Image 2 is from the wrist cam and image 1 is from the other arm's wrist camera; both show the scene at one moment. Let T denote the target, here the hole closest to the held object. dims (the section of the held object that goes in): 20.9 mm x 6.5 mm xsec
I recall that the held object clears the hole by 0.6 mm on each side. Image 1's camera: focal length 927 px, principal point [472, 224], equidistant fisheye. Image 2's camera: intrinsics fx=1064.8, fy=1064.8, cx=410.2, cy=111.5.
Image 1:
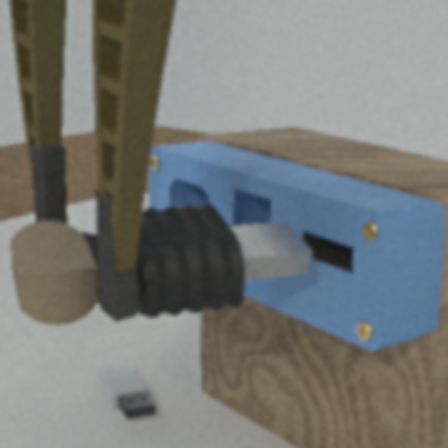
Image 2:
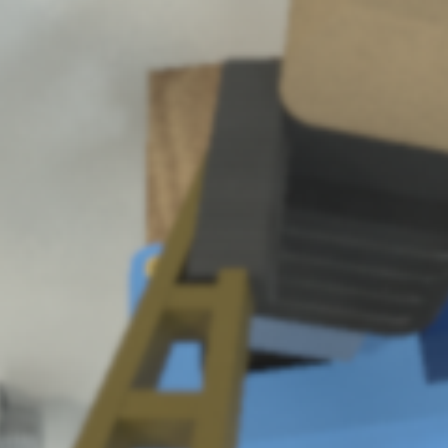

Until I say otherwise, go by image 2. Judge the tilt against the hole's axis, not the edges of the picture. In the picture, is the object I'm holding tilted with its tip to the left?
Yes
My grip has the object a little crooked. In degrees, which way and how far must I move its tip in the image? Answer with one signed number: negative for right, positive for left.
-17°
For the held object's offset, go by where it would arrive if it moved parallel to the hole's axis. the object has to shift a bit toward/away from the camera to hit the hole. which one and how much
away, 1.9 mm
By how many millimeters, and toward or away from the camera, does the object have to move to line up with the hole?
1.9 mm away from the camera.
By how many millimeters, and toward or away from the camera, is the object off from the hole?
1.9 mm toward the camera.
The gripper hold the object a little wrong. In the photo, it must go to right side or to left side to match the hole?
Left side
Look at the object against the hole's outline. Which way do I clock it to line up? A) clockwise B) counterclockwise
B
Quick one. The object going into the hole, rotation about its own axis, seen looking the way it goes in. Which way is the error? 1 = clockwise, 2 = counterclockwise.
1
